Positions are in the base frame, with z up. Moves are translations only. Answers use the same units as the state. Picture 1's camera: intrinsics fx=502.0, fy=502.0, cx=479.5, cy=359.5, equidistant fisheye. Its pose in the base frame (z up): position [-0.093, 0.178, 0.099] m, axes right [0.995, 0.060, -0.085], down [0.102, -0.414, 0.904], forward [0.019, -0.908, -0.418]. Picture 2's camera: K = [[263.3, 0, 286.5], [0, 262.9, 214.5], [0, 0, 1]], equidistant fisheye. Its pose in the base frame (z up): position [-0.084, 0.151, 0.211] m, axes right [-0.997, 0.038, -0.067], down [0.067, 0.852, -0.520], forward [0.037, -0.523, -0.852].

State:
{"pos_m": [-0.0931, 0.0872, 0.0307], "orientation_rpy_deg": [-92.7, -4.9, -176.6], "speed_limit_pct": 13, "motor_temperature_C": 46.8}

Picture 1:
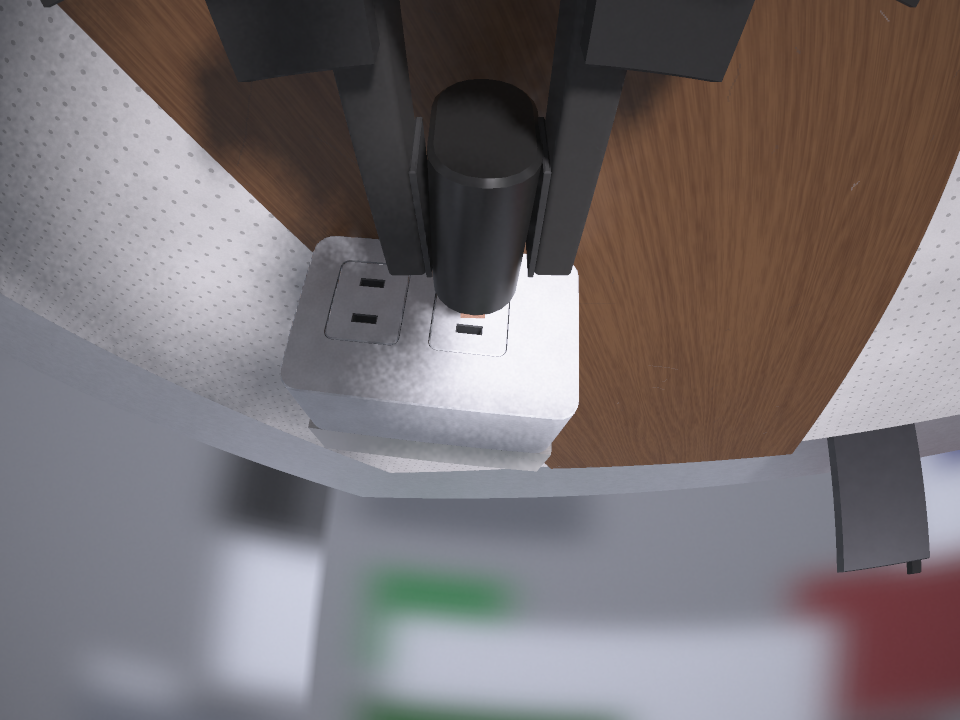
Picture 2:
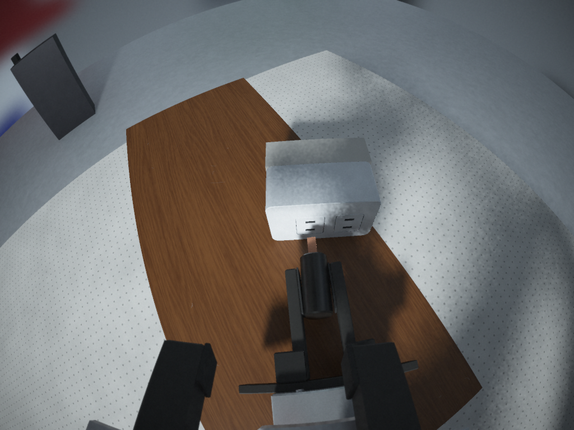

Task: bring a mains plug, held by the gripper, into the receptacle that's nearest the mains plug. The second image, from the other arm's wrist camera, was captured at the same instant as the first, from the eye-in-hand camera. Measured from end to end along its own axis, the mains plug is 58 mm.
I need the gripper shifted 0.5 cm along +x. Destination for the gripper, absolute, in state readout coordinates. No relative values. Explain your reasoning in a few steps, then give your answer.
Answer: Now at [-0.0931, 0.0872, 0.0307]
Move by [0.0050, 0.0000, 0.0000]
x: -0.0931 + 0.0050 = -0.0881
y: 0.0872 + 0.0000 = 0.0872
z: 0.0307 + 0.0000 = 0.0307
Answer: [-0.0881, 0.0872, 0.0307]
